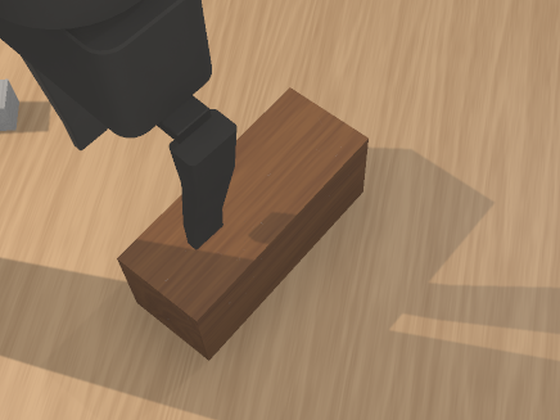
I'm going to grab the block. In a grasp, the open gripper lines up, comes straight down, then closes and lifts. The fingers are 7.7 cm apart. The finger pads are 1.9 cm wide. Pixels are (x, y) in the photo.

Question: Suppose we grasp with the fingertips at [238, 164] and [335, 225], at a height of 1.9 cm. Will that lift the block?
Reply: Yes
